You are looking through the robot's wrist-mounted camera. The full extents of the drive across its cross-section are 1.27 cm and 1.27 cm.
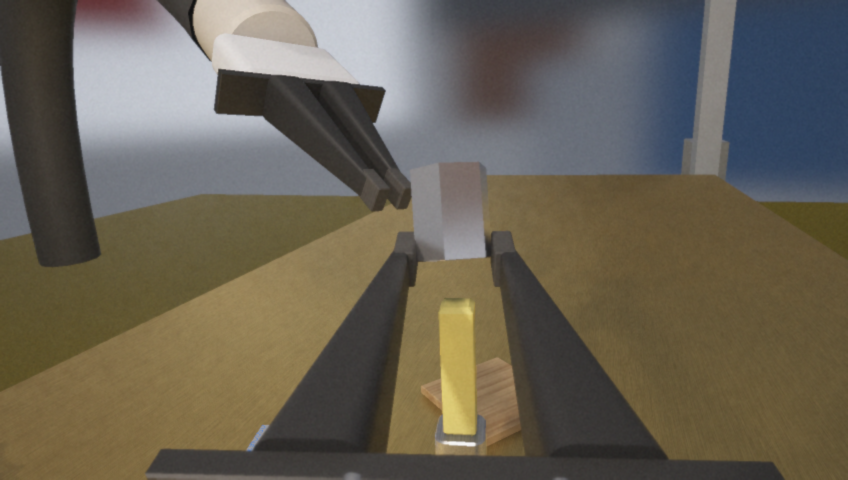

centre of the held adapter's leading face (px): (454, 259)
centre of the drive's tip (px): (456, 302)
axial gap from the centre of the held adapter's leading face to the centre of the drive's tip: 18 mm
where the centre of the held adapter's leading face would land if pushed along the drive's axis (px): (456, 305)
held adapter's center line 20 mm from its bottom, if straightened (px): (453, 204)
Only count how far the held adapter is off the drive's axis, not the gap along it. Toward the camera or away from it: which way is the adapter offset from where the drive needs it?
Toward
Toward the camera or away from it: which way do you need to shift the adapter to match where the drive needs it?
Away
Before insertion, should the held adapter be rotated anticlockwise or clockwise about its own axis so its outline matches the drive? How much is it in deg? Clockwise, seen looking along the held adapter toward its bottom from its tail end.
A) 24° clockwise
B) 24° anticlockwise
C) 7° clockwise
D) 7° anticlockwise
D
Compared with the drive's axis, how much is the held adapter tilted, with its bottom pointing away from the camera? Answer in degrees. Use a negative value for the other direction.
-16
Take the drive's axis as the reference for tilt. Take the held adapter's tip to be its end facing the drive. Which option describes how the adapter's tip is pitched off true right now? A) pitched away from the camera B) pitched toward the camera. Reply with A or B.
B
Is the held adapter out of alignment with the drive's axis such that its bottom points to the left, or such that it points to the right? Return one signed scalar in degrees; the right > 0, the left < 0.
2
